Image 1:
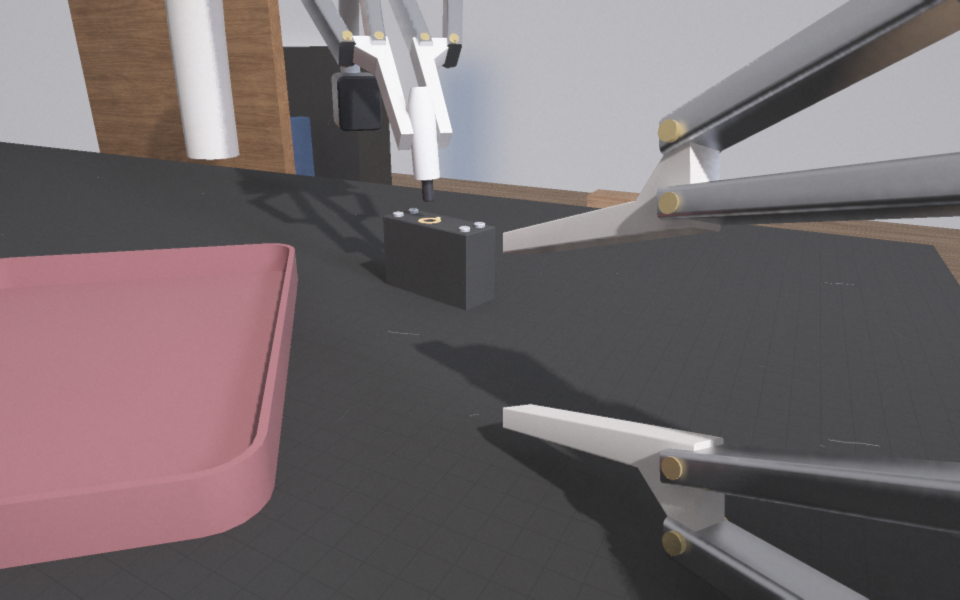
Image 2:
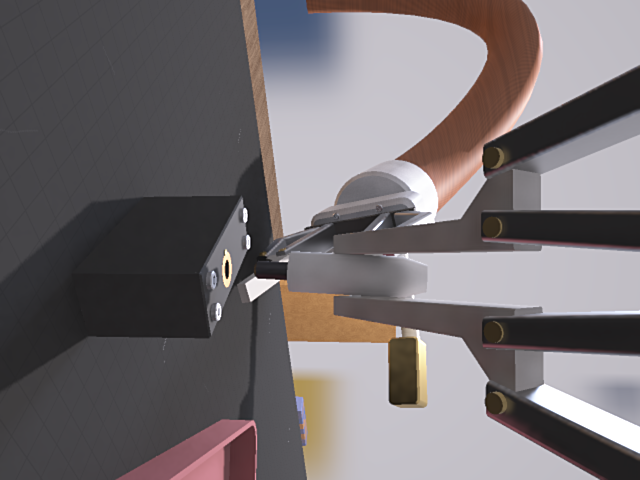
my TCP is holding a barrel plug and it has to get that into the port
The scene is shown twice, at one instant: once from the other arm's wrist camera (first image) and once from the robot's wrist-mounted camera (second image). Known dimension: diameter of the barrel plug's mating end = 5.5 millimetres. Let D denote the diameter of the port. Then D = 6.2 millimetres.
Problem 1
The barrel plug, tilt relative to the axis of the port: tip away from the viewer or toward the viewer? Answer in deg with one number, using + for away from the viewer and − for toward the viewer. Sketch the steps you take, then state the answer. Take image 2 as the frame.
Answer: If it were straight, the barrel plug would be seen about 78° from end-on
It's seen about 76° from end-on
Its tail end leans 78 - 76 = 2° toward the viewer, so its tip points away from the viewer
=> 2

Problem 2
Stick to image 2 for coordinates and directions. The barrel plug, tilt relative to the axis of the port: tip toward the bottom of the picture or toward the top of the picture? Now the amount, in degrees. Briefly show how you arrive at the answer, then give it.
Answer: Tip at [255, 269]
50 mm back along its center line: [422, 278]
If it were straight, that would be at [422, 269]
The difference has a component of 8.4 px toward the bottom of the picture
At about 3.42 px/mm, that's 8.4 / 3.42 = 2.5 mm
Its tail end leans asin(2.5 / 50) = 3° that way, so its tip points toward the top of the picture
=> 3 degrees up
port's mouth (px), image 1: [429, 220]
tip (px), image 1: [428, 201]
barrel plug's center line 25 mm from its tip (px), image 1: [424, 147]
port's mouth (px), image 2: [226, 269]
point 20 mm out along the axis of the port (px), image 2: [291, 269]
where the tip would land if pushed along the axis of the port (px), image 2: [226, 269]
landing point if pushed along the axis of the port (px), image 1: [429, 220]
